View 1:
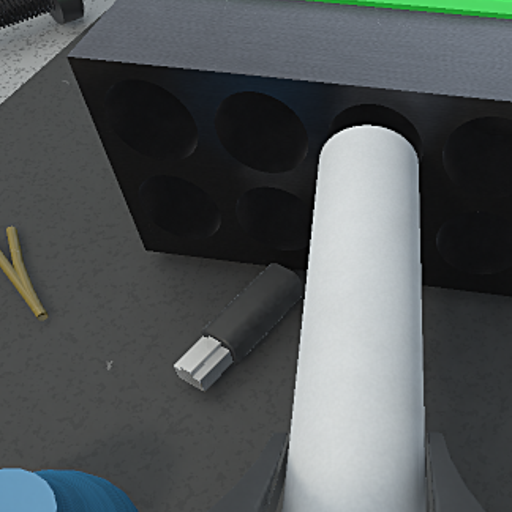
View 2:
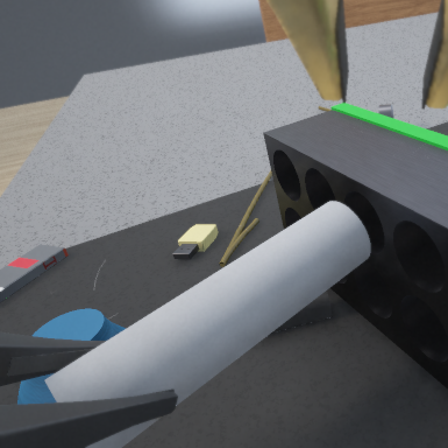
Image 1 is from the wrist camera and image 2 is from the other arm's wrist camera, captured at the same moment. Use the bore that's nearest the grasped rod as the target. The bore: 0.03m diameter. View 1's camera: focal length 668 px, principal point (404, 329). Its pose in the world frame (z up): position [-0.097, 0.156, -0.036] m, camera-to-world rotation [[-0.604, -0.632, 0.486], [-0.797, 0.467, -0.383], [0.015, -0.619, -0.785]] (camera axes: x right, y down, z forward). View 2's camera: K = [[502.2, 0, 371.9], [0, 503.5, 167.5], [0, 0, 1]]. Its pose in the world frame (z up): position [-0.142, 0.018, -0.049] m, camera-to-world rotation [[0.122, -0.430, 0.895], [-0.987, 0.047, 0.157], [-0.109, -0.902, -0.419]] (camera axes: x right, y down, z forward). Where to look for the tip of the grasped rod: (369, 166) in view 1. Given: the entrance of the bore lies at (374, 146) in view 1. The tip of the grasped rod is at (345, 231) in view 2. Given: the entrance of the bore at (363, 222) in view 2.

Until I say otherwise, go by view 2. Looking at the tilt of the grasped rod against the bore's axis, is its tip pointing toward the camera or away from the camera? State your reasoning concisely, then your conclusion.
Tip at (345, 231)
50 mm back along its center line: (249, 298)
If it were straight, that would be at (237, 284)
The difference has a component of 2.9 px toward the camera
At about 0.59 px/mm, that's 2.9 / 0.59 = 4.9 mm
Its rear end leans asin(4.9 / 50) = 6° that way, so its tip points away from the camera
Final answer: Away
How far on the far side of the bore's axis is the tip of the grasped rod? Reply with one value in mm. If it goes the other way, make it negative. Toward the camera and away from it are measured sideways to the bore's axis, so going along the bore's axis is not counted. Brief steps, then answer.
View 2: tip at (345, 231), bore at (363, 222)
View 1: tip at (369, 166), bore at (374, 146)
Let g be the gap along the axis, d the offset away from view 2's camera, and s the offset downward in view 2
s ≈ 0.1 mm
In view 2 it looks 8.5 mm out along the axis: 0.89 g + 0.45 d = 8.5
In view 1 it looks 0.0 mm across the axis (right is positive): -0.64 d + 0.77 s = 0.0
Solving: g = 9.5 mm, d = 0.1 mm
Final answer: 0.1
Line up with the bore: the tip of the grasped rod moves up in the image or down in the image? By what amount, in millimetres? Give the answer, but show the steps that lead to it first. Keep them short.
Tip at (345, 231), bore at (363, 222)
Gap along the axis ≈ 9.5 mm
Pushed straight in, it lands at (363, 223)
Its miss has a component of 0.2 px down in the image
Scale that way ≈ 2.29 px/mm
Offset = 0.2 / 2.29 = 0.1 mm
Final answer: Up, 0.1 mm
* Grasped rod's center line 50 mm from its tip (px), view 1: (363, 297)
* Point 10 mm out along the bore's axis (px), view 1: (368, 167)
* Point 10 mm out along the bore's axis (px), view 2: (344, 232)
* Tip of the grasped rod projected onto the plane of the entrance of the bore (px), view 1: (374, 147)
